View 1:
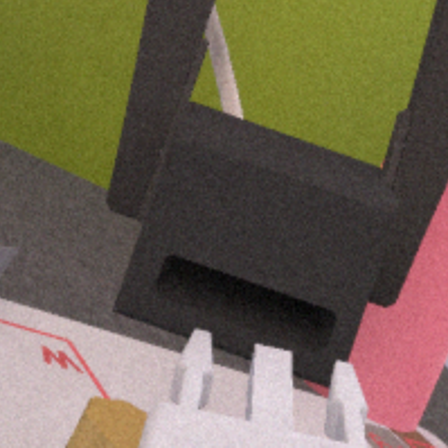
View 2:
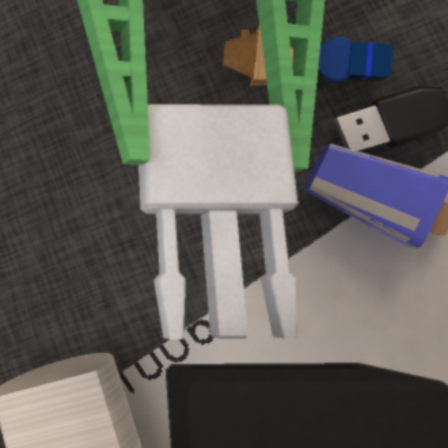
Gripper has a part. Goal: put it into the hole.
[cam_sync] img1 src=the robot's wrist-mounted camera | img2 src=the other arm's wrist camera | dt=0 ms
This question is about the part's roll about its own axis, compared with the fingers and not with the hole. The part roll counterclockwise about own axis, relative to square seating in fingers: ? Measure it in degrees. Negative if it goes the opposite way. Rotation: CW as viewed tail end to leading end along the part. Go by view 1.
-11
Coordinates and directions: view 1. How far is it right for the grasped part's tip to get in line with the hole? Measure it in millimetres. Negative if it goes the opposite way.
-4.1
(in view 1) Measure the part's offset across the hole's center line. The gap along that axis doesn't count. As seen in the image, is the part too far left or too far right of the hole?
Too far right
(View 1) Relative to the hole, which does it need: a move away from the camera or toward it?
toward
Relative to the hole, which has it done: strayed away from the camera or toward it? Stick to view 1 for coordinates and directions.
away
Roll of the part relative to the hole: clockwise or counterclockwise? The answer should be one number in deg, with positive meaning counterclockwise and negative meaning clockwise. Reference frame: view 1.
+7
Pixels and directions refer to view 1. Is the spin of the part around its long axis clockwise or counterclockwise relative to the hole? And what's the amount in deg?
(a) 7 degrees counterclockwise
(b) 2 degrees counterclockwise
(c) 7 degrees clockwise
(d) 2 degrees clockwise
a
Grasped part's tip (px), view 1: [269, 365]
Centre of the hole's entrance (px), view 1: [245, 303]
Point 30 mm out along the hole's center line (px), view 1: [240, 392]
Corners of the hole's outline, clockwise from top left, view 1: [166, 252], [339, 312], [324, 355], [152, 294]
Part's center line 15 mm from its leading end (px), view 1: [268, 413]
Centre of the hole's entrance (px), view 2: [271, 367]
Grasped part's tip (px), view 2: [229, 338]
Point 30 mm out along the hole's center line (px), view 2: [253, 213]
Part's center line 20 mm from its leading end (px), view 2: [220, 240]
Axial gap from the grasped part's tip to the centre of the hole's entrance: 5.1 mm
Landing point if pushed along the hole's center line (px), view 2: [231, 364]
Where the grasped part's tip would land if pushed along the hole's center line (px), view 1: [269, 351]
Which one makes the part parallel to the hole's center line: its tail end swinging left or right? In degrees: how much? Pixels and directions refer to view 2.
1 degree left
